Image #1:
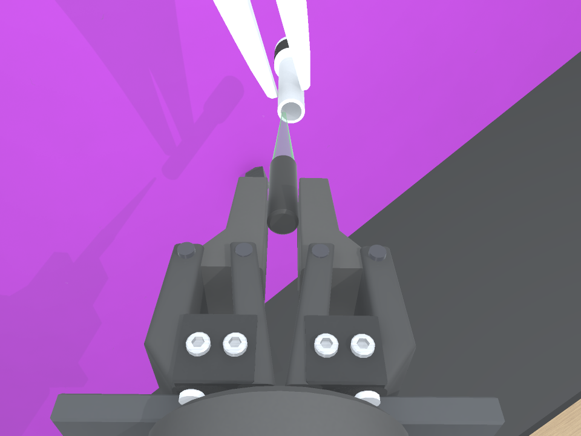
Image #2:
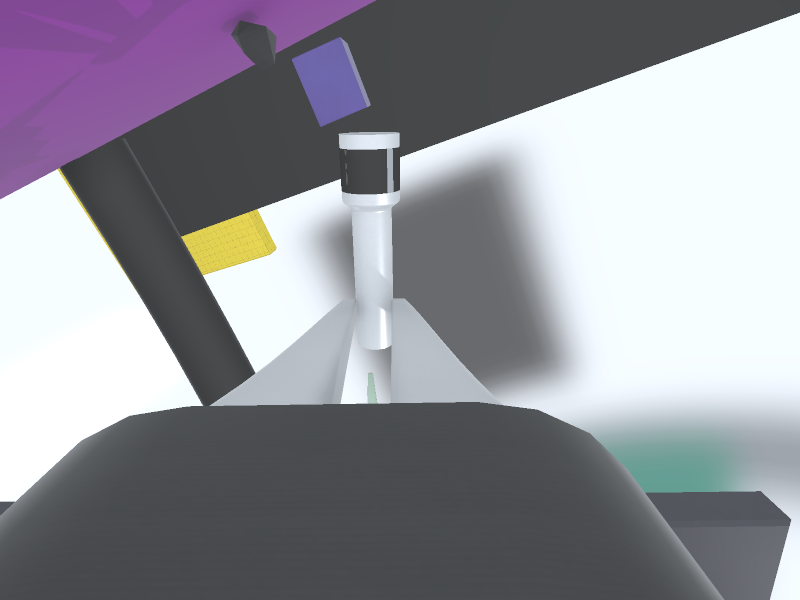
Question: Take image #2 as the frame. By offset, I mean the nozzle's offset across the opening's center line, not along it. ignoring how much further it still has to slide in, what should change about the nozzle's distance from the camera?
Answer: make it farther
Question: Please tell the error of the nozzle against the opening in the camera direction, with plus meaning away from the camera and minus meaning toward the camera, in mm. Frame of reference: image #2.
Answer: -5 mm
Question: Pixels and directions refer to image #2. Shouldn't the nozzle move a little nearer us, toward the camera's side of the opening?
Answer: No
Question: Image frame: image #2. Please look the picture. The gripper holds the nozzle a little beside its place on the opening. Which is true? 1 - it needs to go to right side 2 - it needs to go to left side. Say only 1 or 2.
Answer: 1
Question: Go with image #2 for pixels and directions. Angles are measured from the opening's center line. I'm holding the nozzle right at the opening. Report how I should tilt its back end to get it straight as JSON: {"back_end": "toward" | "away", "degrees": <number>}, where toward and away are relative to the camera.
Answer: {"back_end": "away", "degrees": 5}
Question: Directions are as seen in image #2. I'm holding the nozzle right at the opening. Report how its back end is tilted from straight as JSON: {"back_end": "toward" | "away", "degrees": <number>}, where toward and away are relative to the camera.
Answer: {"back_end": "toward", "degrees": 5}
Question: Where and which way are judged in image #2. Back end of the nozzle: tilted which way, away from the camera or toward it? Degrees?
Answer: Toward the camera, 5°
